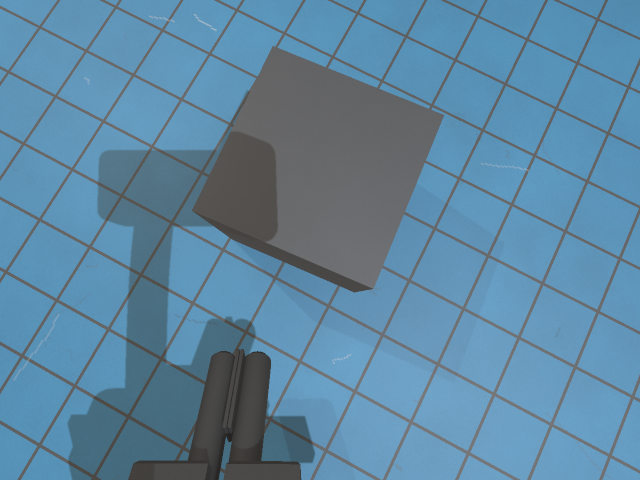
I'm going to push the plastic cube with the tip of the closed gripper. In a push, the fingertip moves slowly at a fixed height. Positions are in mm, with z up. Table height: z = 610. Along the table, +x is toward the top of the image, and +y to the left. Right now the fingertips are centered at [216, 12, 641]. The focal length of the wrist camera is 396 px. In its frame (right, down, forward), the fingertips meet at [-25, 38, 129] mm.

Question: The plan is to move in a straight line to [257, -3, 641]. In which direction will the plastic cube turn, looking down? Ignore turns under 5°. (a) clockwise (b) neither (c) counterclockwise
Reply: b

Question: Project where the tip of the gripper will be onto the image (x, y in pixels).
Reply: [289, 235]

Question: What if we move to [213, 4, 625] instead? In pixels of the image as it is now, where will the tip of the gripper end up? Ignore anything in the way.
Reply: [270, 360]

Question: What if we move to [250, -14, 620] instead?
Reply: [319, 261]

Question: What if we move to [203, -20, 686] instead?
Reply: [348, 452]

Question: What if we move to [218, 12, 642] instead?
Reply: [241, 353]

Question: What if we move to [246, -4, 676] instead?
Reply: [282, 255]
